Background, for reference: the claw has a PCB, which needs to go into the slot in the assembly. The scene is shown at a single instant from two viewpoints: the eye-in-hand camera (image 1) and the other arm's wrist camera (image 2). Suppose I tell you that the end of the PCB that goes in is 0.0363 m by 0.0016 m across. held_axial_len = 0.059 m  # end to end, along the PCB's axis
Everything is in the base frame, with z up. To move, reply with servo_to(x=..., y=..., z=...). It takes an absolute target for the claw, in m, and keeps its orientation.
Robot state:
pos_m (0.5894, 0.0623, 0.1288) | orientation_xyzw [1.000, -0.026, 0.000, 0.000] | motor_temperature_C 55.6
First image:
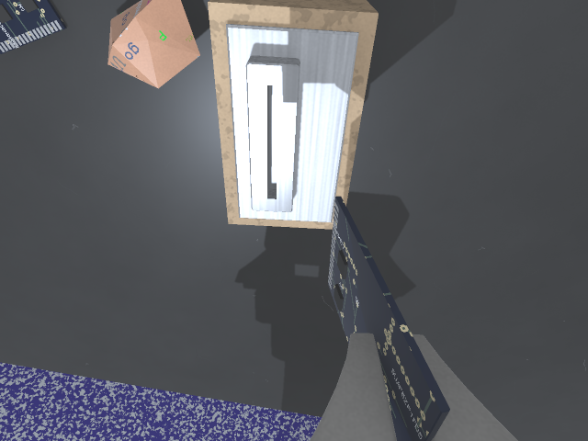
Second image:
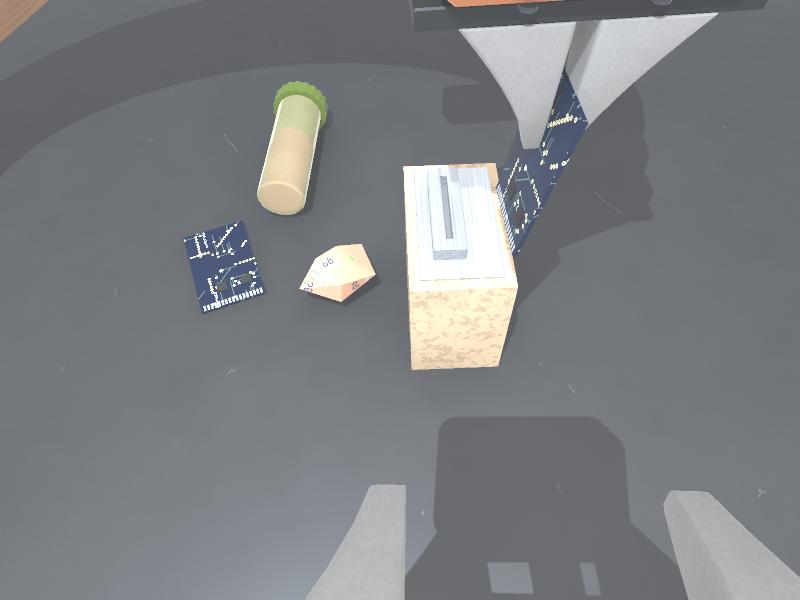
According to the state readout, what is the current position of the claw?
(0.5894, 0.0623, 0.1288)

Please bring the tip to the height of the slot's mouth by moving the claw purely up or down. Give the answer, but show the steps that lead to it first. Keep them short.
Now at (0.5894, 0.0623, 0.1288)
Move by (0.0000, 0.0000, -0.0152)
x: 0.5894 + 0.0000 = 0.5894
y: 0.0623 + 0.0000 = 0.0623
z: 0.1288 - 0.0152 = 0.1136
So: servo_to(x=0.5894, y=0.0623, z=0.1136)

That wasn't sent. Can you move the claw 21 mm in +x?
servo_to(x=0.6104, y=0.0623, z=0.1288)
